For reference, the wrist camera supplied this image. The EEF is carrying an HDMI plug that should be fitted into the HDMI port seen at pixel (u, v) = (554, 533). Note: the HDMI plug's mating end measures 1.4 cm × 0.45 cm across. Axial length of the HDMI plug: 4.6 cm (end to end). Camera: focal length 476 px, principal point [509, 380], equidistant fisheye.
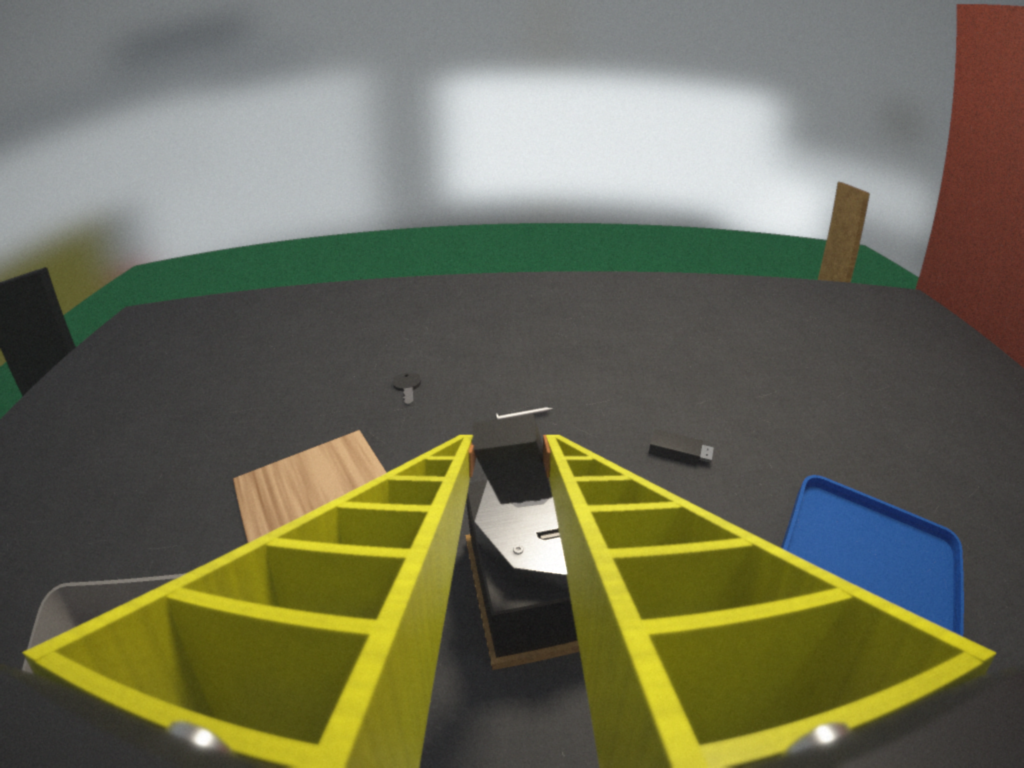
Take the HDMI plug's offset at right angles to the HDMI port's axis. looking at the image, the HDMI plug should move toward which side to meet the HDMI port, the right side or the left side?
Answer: the right side

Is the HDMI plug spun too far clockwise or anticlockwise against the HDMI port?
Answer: clockwise

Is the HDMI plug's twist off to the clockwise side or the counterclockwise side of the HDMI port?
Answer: clockwise

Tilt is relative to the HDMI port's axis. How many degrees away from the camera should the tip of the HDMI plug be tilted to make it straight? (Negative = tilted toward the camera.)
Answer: -17°

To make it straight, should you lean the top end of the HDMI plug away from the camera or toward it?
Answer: away

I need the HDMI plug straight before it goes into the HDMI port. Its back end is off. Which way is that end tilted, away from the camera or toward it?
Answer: Toward the camera.

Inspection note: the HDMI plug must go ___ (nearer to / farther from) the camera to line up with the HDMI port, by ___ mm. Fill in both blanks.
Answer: Farther from, 6.7 mm

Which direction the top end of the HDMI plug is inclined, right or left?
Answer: It is inclined to the left.
